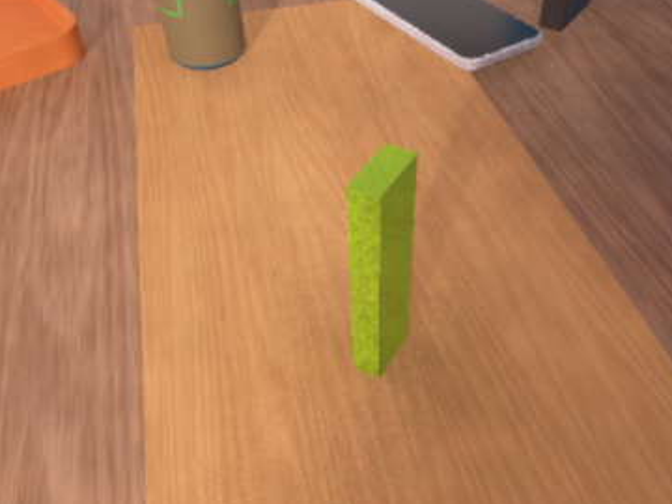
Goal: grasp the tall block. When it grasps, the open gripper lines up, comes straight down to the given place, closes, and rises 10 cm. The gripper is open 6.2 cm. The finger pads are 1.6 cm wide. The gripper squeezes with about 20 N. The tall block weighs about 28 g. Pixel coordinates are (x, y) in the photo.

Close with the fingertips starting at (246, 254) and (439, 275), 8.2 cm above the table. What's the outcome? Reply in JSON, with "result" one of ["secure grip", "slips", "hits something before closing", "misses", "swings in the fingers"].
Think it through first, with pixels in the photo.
Way in: clear.
Between the pads: nothing. They close 0.9 cm to the side of it.
Answer: {"result": "misses"}
